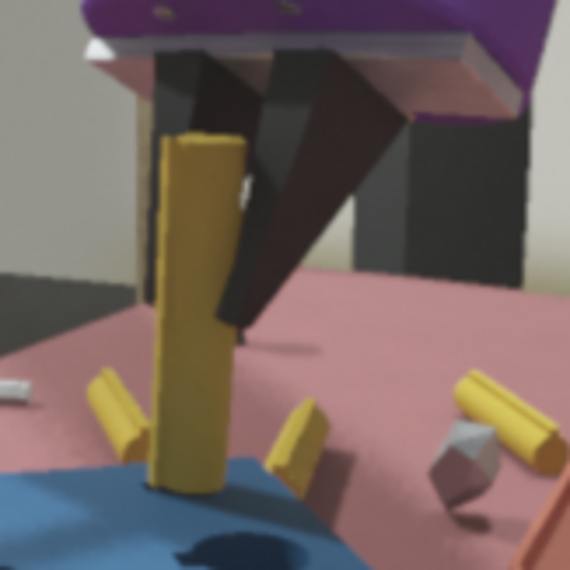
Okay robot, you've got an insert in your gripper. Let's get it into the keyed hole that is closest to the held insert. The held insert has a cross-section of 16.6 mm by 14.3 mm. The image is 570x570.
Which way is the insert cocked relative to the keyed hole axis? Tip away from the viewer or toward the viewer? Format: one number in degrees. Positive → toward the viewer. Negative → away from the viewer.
-2
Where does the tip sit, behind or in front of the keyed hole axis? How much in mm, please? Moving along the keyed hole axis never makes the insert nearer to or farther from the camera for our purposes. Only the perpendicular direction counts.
Hard to tell from this view: probably between 10.0 mm in front and 0.0 mm. A closer look or another angle would help.
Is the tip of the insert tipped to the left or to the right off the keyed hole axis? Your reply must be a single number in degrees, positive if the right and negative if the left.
-2
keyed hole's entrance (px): (190, 484)
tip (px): (192, 482)
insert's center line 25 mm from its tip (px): (199, 370)
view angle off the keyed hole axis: 71 degrees
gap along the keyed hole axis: 1.0 mm
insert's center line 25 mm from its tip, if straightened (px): (195, 368)
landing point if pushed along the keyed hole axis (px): (192, 487)
